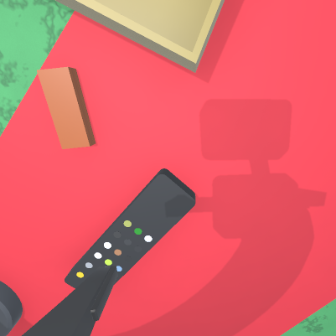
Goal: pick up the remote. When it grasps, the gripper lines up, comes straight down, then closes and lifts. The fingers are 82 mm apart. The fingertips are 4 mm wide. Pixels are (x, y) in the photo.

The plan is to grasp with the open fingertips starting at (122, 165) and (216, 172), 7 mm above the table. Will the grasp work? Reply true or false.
false
